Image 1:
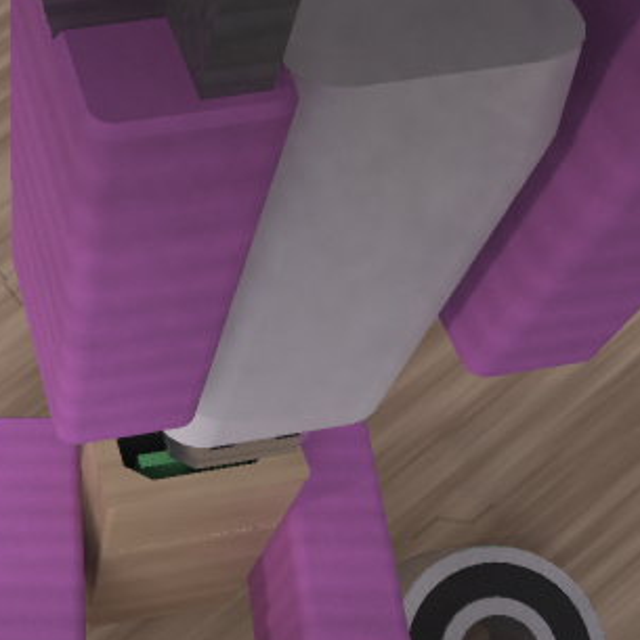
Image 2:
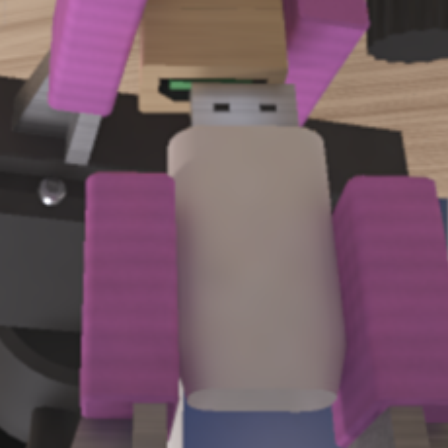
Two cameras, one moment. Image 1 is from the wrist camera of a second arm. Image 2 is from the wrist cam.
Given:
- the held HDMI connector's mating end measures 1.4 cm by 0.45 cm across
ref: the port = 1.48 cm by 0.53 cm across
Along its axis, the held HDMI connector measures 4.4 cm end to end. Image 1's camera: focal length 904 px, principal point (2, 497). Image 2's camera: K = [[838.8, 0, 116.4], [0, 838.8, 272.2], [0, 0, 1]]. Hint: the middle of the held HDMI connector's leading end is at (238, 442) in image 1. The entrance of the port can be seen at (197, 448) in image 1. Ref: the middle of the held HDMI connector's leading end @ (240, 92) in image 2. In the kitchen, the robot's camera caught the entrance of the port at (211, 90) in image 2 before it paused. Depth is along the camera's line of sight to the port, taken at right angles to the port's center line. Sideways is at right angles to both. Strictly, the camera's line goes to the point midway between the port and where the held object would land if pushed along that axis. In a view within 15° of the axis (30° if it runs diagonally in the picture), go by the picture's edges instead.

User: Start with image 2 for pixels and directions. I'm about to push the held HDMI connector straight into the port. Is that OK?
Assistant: No. Shift the held HDMI connector 4 mm left and 1 mm towards the camera. Then guide it straight in.
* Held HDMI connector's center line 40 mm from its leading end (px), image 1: (393, 83)
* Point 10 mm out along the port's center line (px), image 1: (217, 389)
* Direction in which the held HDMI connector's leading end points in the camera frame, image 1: [0.01, 0.46, 0.89]
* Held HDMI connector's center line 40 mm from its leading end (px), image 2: (258, 368)
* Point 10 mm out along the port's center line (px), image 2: (214, 151)
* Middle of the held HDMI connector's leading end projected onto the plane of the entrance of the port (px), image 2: (240, 91)
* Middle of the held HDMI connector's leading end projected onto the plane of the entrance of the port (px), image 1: (238, 442)
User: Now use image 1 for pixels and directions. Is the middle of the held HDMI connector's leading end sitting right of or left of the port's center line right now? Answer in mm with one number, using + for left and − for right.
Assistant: -3
